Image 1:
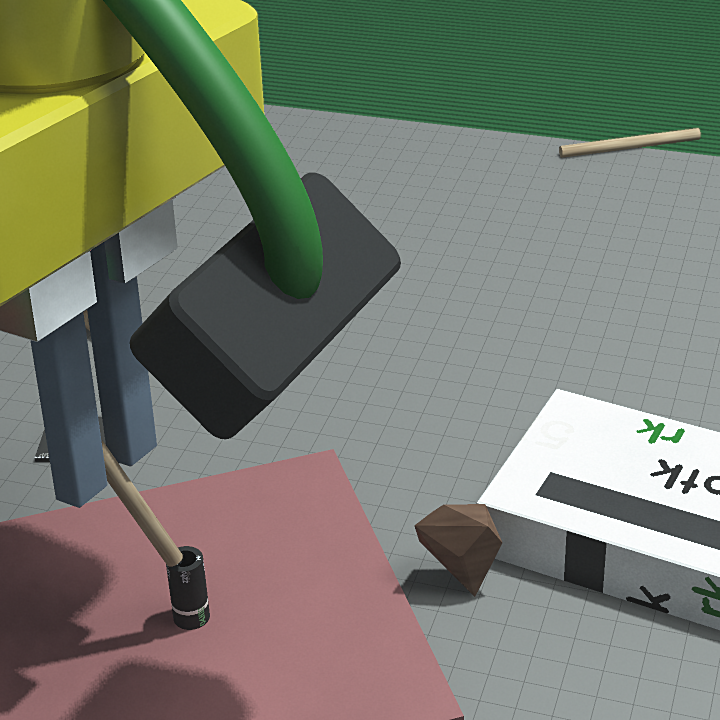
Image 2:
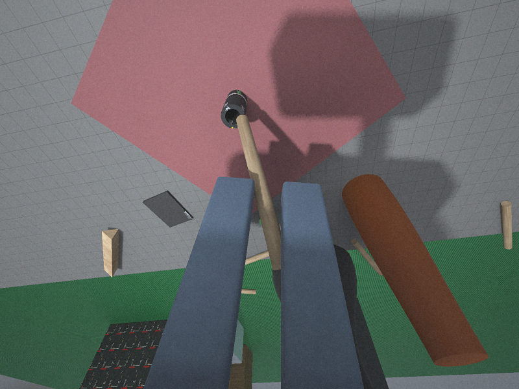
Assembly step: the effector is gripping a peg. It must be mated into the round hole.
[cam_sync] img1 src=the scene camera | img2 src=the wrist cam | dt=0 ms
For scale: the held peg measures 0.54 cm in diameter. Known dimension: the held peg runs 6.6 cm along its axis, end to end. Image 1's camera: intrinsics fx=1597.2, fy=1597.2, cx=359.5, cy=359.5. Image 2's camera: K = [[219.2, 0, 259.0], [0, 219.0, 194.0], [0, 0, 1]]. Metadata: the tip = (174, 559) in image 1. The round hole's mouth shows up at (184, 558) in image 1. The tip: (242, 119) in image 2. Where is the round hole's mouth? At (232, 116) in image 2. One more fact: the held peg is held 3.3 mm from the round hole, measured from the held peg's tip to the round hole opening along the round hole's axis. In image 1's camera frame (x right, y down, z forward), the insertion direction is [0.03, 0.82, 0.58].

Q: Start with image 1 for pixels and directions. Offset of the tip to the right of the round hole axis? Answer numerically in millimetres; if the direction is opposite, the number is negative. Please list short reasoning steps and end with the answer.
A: Tip at (174, 559), round hole at (184, 558)
Gap along the axis ≈ 3.3 mm
Pushed straight in, it lands at (175, 567)
Its miss has a component of 9.8 px left
Scale that way ≈ 3.41 px/mm
Offset = 9.8 / 3.41 = 2.9 mm
Final answer: -2.9
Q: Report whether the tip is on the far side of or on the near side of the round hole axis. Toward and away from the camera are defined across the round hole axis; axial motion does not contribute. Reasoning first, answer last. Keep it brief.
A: Image 1: tip at (174, 559), round hole at (184, 558)
Image 2: tip at (242, 119), round hole at (232, 116)
Let g be the gap along the axis, d the offset away from image 1's camera, and s the offset to the right in image 1
s ≈ -2.9 mm
In image 1 it looks 0.2 mm out along the axis: 0.75 g + 0.66 d = 0.2
In image 2 it looks 4.3 mm across the axis (right is positive): -0.54 d - 0.84 s = 4.3
Solving: g = 3.3 mm, d = -3.5 mm
Final answer: Near side
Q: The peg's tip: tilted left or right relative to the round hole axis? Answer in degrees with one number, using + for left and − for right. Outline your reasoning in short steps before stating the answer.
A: Tip at (174, 559)
30 mm back along its center line: (125, 490)
If it were straight, that would be at (163, 480)
The difference has a component of 39.4 px left
At about 3.57 px/mm, that's 39.4 / 3.57 = 11.0 mm
Its tail end leans asin(11.0 / 30) = 22° that way, so its tip points right
Final answer: -22
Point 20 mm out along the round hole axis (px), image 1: (177, 507)
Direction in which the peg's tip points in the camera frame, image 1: [0.39, 0.72, 0.57]
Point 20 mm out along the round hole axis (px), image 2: (228, 135)
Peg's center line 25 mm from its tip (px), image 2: (253, 161)
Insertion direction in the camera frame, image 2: [0.00, -0.64, 0.77]
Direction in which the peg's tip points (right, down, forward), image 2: [-0.21, -0.82, 0.53]
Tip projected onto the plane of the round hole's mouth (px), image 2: (242, 117)
